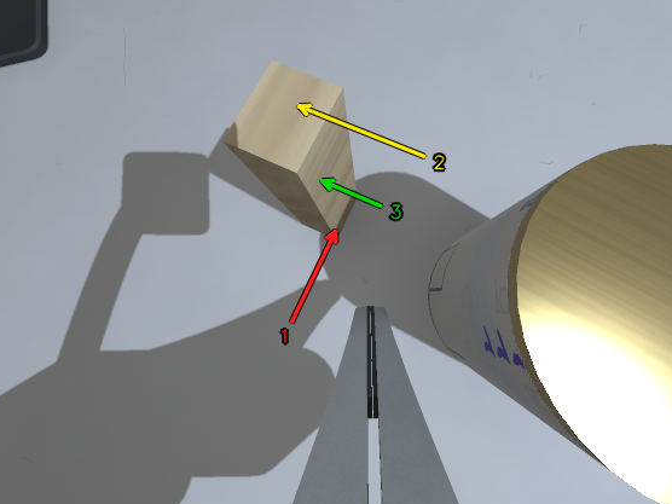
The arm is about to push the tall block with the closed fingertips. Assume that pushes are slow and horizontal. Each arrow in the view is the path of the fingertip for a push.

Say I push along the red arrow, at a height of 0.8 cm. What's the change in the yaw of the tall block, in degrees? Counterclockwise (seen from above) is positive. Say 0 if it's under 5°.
14
